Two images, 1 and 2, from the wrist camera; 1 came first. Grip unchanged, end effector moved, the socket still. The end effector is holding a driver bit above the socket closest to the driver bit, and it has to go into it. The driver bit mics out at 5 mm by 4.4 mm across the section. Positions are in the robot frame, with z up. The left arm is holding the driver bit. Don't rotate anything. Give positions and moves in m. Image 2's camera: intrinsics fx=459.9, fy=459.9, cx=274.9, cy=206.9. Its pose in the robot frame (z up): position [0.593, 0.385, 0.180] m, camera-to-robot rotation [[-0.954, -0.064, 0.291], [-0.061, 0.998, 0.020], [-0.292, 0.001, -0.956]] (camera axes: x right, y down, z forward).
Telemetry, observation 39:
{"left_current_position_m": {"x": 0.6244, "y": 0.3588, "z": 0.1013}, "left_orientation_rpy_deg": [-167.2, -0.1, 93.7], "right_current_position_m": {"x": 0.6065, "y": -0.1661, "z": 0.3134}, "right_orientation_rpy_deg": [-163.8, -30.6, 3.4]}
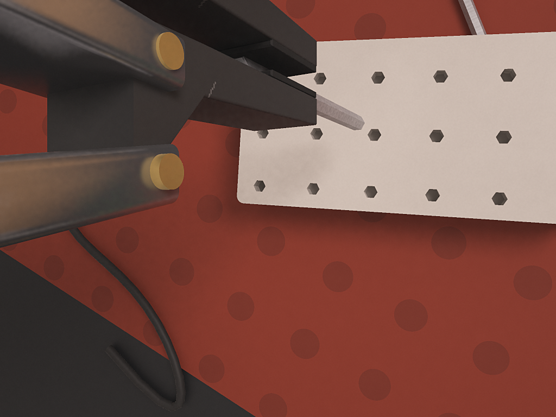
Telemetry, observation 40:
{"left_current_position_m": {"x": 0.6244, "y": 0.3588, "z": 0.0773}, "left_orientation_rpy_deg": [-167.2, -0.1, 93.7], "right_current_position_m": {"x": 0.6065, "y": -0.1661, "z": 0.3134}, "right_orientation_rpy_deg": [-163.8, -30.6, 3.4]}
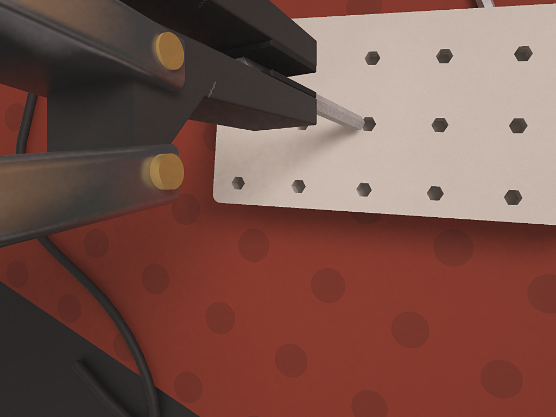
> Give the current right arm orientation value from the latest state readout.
[-163.8, -30.6, 3.4]
